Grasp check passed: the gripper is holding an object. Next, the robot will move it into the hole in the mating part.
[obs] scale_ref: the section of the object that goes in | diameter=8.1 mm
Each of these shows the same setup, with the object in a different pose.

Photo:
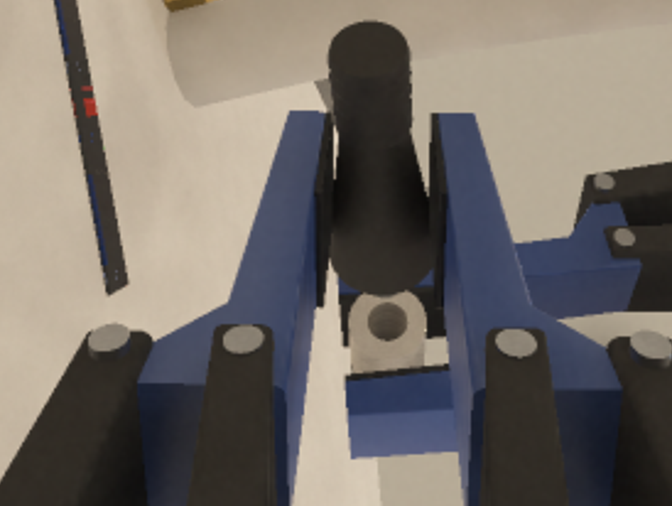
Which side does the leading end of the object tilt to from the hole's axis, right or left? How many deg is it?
Right, 2.1 degrees

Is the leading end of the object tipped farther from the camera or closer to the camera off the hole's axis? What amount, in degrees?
Farther, 0.2 degrees

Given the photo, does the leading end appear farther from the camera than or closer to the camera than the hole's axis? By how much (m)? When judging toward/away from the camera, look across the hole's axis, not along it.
Farther, 0.004 m

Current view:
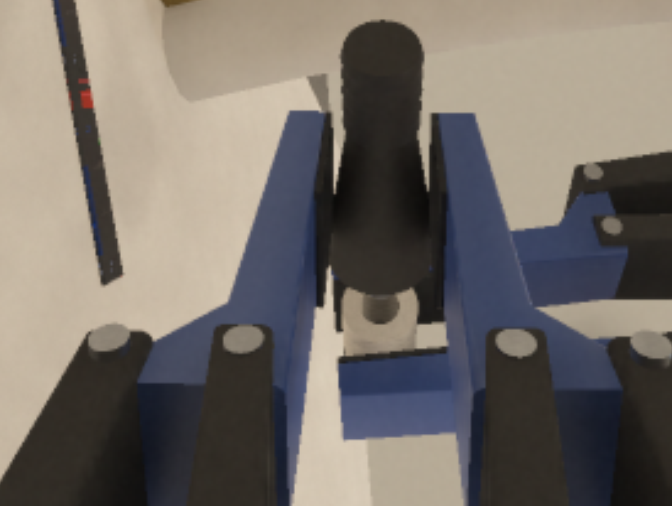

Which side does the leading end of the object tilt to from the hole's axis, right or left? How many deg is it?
0.0 degrees

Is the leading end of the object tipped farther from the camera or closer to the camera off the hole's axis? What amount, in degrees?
0.0 degrees

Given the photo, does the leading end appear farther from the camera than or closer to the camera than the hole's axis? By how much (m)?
0.000 m

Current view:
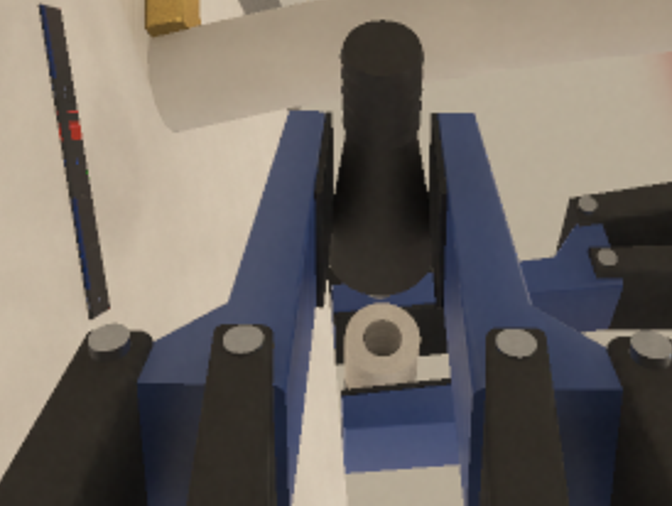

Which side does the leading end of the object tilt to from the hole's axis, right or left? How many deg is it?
Right, 1.3 degrees

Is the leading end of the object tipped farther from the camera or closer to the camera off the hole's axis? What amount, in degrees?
Farther, 1.9 degrees

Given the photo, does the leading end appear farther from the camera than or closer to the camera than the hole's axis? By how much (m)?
Farther, 0.003 m

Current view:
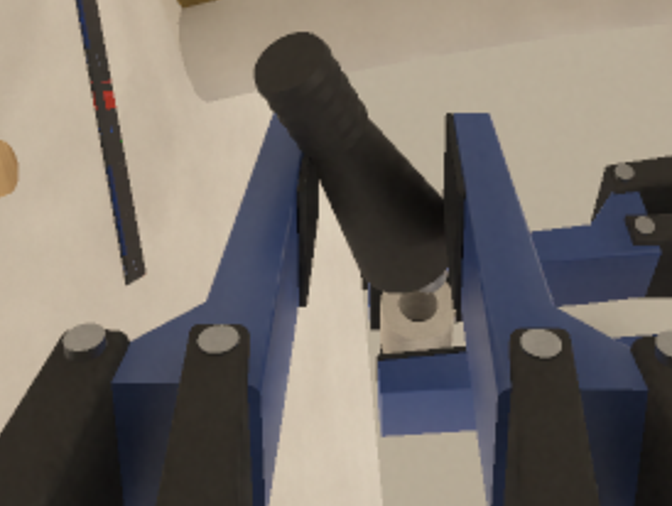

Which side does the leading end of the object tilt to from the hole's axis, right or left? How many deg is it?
Right, 21.0 degrees

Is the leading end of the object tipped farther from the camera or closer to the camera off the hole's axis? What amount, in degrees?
Farther, 3.1 degrees

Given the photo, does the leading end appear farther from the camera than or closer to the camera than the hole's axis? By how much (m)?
Closer, 0.001 m
